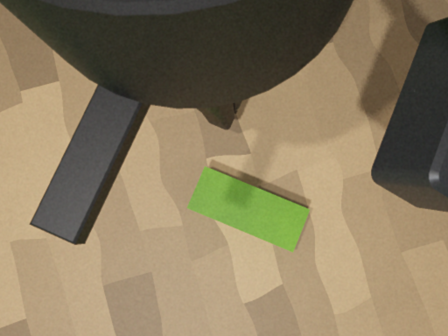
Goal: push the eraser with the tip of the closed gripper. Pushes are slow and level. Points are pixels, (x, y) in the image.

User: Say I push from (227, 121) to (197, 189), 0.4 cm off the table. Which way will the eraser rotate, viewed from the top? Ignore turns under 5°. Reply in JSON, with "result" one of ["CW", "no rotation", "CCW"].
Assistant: {"result": "CCW"}
